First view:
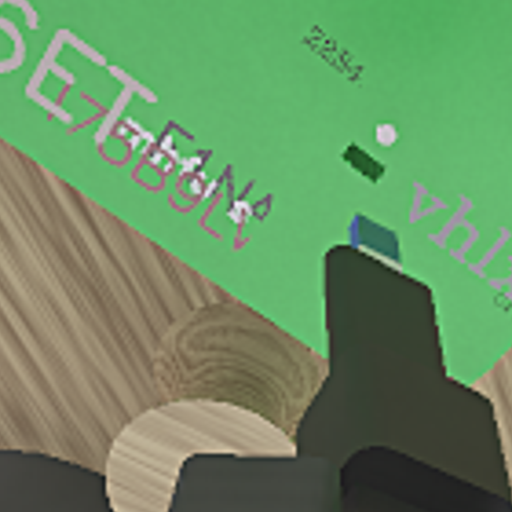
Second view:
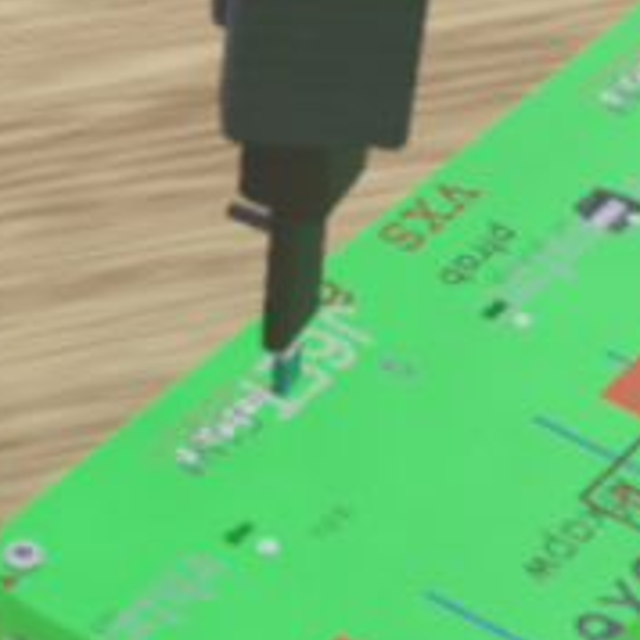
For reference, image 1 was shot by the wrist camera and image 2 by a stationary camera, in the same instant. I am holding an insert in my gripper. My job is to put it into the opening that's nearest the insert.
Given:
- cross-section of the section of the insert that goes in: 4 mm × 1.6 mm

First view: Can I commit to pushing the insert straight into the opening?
Not yet. Tilt the insert's back end 6 degrees left and 3 degrees towards the camera, pivoting on its tip. Roll it 7 degrees clockwise, as seen from its back end. Shift the insert 0.0015 m left and 0.0026 m away from the camera. Then guide it straight in.
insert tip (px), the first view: (372, 229)
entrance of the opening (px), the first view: (363, 163)
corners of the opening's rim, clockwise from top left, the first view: (352, 142), (386, 169), (375, 183), (341, 157)
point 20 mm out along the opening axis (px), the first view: (354, 244)
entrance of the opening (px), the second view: (238, 532)
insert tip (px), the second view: (285, 386)
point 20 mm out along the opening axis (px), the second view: (259, 392)
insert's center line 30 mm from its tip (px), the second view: (302, 172)
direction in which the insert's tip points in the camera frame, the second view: [-0.02, 0.67, 0.74]
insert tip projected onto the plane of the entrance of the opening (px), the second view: (261, 544)
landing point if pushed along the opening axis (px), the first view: (381, 139)
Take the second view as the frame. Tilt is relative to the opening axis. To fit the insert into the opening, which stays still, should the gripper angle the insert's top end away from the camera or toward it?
Angle the top end 6 degrees away from the camera.
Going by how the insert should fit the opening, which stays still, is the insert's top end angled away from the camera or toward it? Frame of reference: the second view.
The top end is angled 6 degrees toward the camera.
